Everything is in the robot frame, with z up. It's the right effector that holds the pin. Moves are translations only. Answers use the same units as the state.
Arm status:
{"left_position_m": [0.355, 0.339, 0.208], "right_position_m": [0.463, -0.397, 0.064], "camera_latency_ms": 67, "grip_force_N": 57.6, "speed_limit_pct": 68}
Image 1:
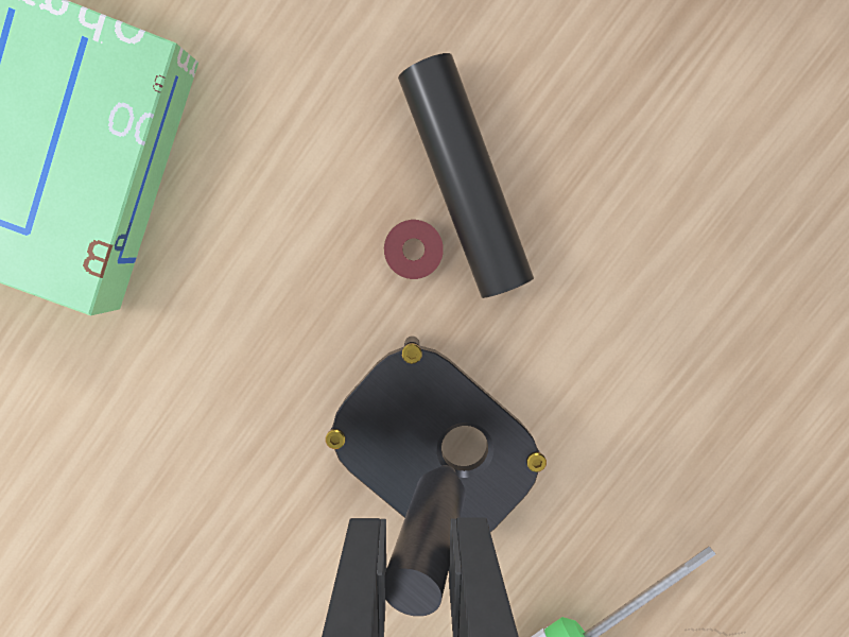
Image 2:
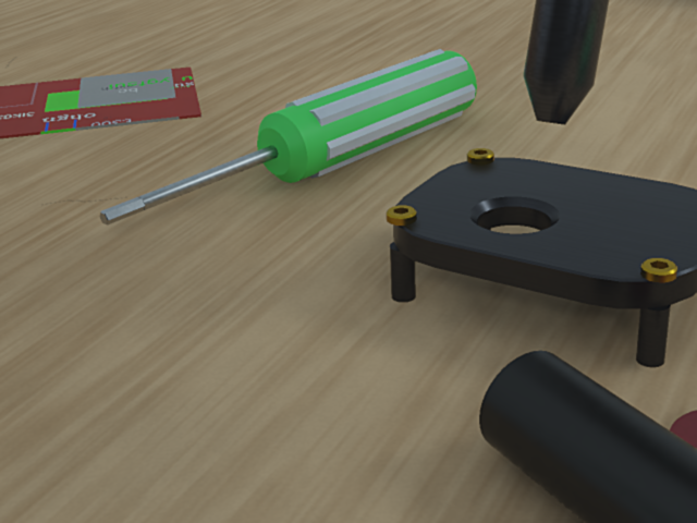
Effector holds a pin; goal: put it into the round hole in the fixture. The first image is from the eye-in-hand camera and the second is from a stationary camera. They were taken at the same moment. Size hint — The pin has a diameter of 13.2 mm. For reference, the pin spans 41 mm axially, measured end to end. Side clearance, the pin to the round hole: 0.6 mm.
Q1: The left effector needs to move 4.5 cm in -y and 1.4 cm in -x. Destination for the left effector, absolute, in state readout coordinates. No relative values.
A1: [0.341, 0.294, 0.208]

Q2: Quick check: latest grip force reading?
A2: 57.6 N
